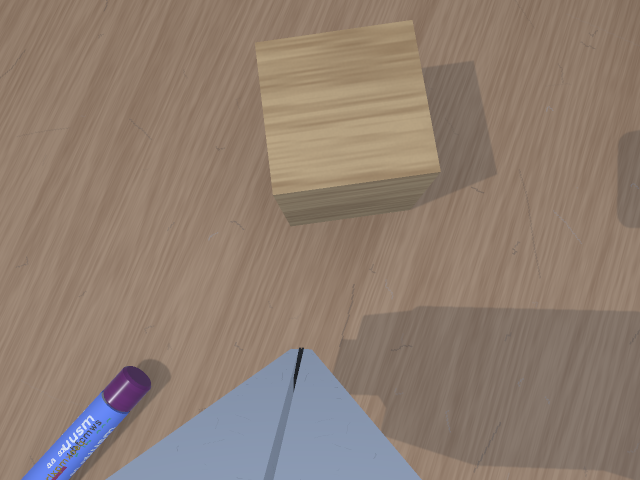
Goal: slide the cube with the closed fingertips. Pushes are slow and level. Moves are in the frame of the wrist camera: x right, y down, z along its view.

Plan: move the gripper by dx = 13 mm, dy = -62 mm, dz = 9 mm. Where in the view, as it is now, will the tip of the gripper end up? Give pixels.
(341, 177)

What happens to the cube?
It slides along with almost no turn.

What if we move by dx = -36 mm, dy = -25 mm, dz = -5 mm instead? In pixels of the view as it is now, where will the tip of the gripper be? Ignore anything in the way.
(183, 290)

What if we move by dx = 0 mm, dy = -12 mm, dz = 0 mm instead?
(300, 330)

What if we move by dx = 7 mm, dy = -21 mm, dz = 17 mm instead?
(322, 294)

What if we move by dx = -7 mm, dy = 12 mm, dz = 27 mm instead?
(285, 377)
